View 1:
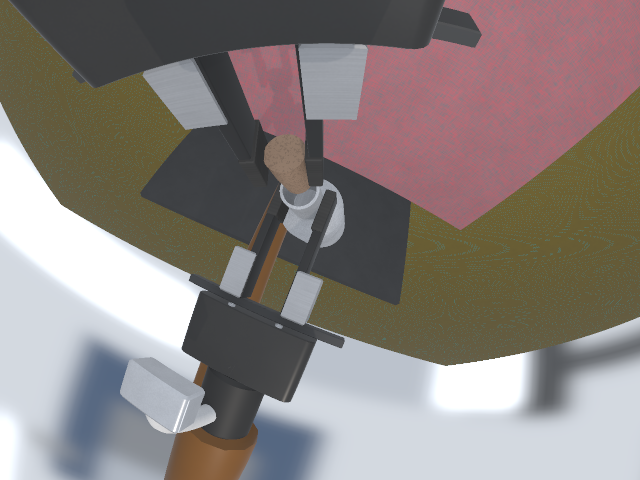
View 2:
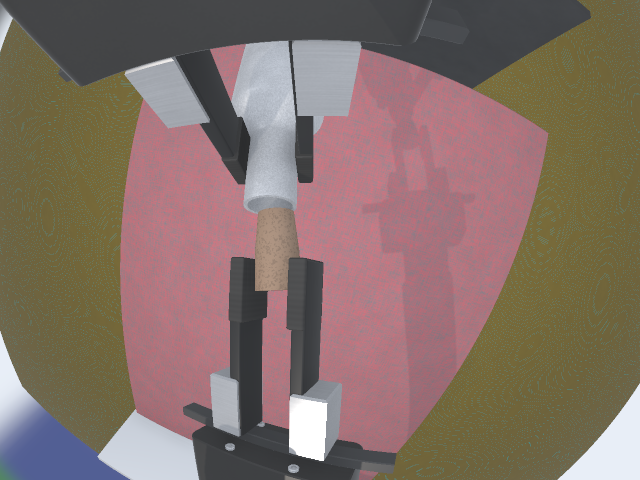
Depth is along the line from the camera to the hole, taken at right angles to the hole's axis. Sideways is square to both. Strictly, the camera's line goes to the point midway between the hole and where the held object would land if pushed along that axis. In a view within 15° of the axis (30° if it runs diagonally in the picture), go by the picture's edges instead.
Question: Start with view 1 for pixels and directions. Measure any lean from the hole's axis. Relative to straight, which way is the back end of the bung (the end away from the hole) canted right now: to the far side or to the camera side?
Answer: Far side
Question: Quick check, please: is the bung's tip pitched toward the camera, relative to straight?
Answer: Yes
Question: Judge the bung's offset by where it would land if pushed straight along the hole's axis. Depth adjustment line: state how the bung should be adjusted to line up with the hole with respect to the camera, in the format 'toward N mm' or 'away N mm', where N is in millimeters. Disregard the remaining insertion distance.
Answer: toward 4.7 mm
